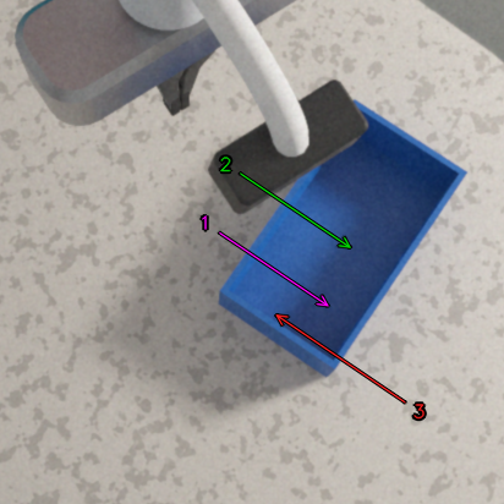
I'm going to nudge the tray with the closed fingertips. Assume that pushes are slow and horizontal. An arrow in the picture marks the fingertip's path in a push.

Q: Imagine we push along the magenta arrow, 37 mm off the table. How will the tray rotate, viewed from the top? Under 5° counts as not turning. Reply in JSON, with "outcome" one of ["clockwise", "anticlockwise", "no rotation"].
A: {"outcome": "anticlockwise"}
